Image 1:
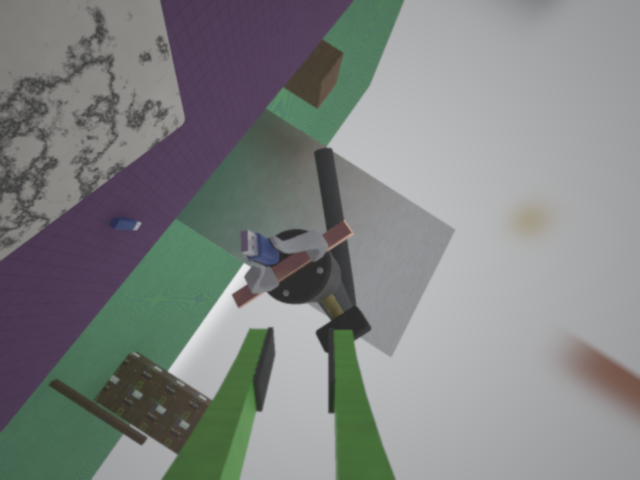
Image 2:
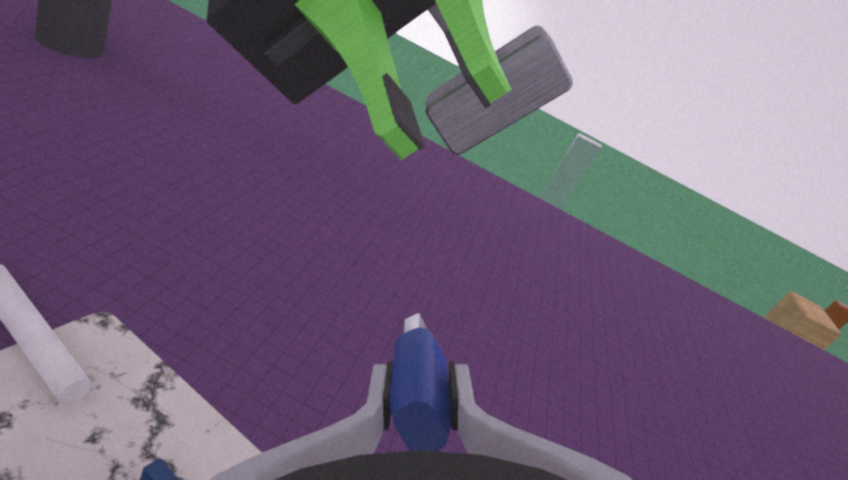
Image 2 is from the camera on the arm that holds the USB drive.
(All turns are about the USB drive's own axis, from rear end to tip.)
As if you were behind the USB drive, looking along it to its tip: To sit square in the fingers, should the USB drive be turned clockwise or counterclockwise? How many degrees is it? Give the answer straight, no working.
Clockwise, 26 degrees
